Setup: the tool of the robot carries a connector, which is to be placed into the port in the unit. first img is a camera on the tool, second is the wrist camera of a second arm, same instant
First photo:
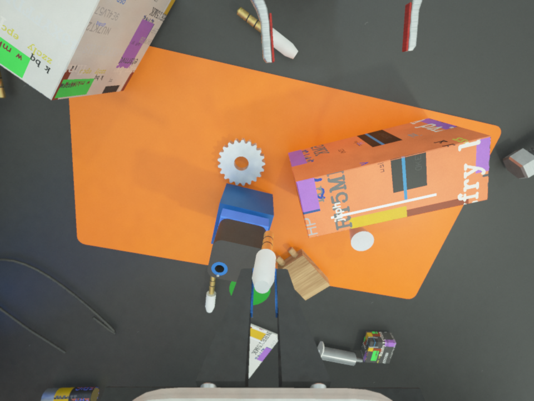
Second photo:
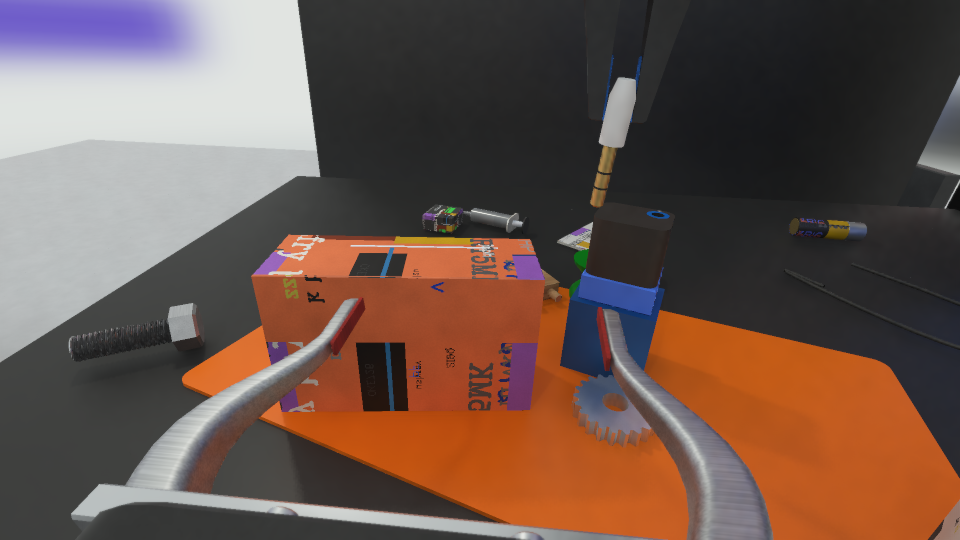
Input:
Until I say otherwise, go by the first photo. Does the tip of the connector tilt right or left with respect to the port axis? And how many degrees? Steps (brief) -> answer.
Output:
Tip at (268,234)
50 mm back along its center line: (263,278)
If it were straight, that would be at (269,285)
The difference has a component of 7.7 px left
At about 2.0 px/mm, that's 7.7 / 2.0 = 3.8 mm
Its rear end leans asin(3.8 / 50) = 4° that way, so its tip points right
Answer: 4° right
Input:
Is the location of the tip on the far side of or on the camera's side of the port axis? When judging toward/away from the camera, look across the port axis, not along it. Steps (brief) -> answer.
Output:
The first photo: tip at (268,234), port at (219,268)
The second photo: tip at (596,205), port at (658,214)
Let g be the gap along the axis, d the offset away from the first photo's camera, and s the offset to the right in the first photo
s ≈ 31.2 mm
In the first photo it looks -27.9 mm out along the axis: 0.61 g + 0.79 d - 0.09 s = -27.9
In the second photo it looks -0.3 mm out along the axis: 0.95 g + 0.3 d - 0.02 s = -0.3
Solving: g = 13.7 mm, d = -42.4 mm
Answer: Camera's side
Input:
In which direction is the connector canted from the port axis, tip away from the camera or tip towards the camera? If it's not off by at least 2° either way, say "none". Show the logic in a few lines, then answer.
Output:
Tip at (268,234)
50 mm back along its center line: (263,278)
If it were straight, that would be at (269,285)
The difference has a component of 5.5 px towards the camera
At about 1.62 px/mm, that's 5.5 / 1.62 = 3.4 mm
Its rear end leans asin(3.4 / 50) = 4° that way, so its tip points away from the camera
Answer: Away
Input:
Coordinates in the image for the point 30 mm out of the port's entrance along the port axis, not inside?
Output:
(212,296)
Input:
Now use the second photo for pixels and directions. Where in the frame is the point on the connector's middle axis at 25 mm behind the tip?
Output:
(608,154)
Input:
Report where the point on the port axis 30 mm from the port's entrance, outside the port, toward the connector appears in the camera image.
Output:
(670,161)
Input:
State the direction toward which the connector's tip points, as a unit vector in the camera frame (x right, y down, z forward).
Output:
[-0.09, 0.84, 0.53]
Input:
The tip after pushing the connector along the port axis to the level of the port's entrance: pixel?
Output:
(592,231)
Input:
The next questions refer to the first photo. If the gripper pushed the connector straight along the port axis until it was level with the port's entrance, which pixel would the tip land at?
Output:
(268,224)
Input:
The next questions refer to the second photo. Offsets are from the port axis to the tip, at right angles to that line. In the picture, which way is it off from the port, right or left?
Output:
left
